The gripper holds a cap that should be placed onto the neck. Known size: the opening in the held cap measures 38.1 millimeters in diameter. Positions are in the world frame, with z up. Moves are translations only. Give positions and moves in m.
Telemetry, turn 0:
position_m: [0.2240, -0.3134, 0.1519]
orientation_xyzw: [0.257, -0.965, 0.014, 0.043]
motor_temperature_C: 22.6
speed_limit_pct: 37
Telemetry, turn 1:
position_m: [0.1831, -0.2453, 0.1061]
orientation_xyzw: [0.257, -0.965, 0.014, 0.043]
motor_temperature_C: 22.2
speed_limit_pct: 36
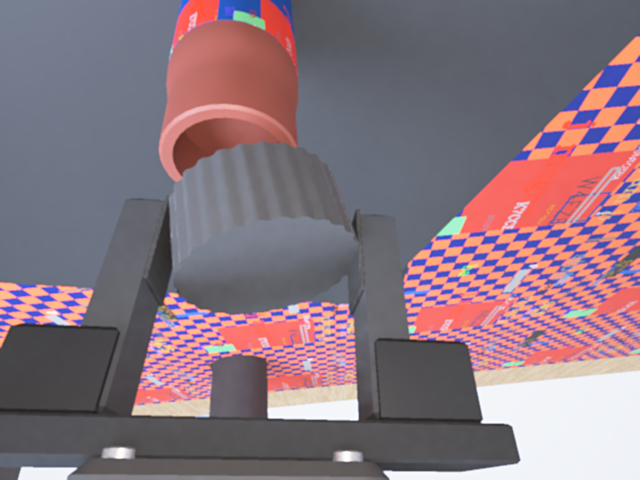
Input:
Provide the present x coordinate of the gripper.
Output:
0.1831 m
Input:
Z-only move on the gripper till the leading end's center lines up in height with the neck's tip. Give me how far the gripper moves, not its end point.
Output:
[0.0000, 0.0000, -0.0130]
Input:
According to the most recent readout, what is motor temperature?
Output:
22.2 C
